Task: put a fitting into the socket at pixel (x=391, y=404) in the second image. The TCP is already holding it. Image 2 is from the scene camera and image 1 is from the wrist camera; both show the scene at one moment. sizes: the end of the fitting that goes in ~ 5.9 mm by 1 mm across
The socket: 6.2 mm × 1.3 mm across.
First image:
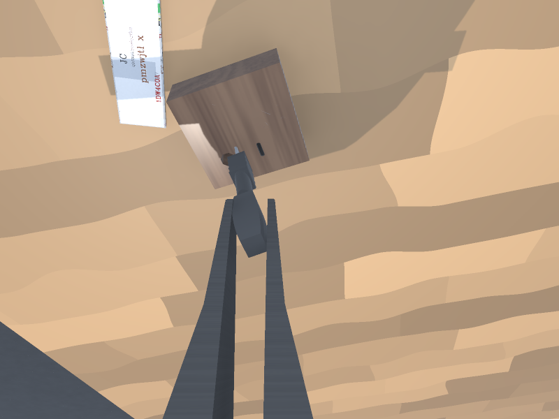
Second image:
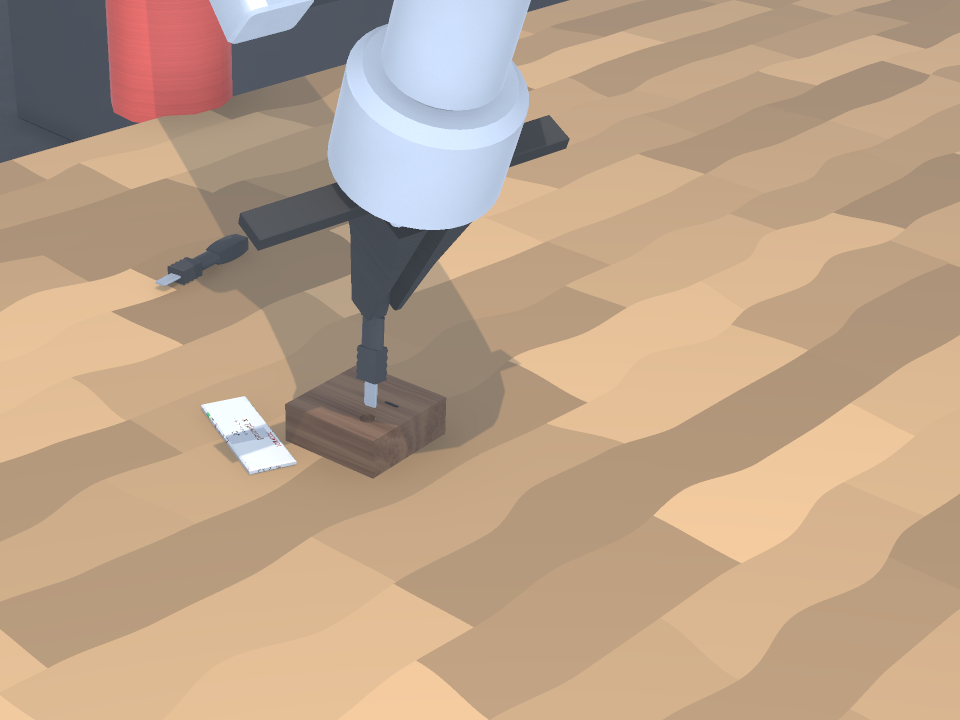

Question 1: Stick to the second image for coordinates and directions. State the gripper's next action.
Swing the fitting's rear end 7° to the near side, pivoting on its tip. Move the fitting 8 mm right and 5 mm to the far side. Then push it straight in.

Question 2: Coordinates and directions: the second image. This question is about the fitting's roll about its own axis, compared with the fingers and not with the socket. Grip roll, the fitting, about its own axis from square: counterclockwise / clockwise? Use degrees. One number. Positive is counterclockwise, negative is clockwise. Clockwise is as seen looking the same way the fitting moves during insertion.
17
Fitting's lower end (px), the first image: [237, 151]
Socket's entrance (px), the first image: [260, 149]
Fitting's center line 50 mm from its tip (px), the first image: [251, 226]
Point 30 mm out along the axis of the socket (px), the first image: [264, 194]
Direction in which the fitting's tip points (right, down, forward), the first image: [-0.17, -0.58, 0.80]
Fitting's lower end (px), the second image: [370, 406]
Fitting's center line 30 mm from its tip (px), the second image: [373, 331]
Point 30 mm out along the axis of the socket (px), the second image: [392, 334]
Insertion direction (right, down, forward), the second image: [-0.04, 0.89, 0.46]
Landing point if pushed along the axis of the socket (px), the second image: [370, 410]
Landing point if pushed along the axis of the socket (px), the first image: [237, 149]
